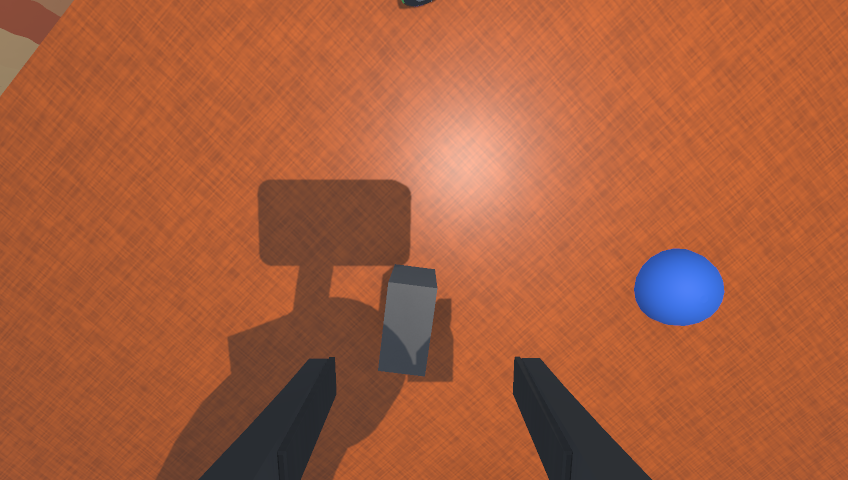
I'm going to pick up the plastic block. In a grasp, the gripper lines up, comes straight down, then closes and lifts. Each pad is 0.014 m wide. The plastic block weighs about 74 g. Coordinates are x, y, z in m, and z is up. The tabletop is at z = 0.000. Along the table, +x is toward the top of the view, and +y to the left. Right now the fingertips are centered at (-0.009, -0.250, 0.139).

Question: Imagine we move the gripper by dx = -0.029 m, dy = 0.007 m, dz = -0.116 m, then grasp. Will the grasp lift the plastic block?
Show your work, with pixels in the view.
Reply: Open fingertips: (370, 320) and (457, 320)
Their height above the table: 0.023 m
Way in: clear.
The fingers overlap it by 0.024 m from their tips.
Width at the pads: 0.030 m
Once gripped, the pads press on it about 5° from head-on.
Weight: about 74 g
Center of mass: (408, 315), 0.004 m horizontally from the middle of where it's gripped
The pads can hold that.
Answer: Yes

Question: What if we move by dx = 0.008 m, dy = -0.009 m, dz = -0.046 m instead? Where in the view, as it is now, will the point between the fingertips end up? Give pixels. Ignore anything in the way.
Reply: (443, 303)

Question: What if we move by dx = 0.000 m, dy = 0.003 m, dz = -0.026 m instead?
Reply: (416, 340)
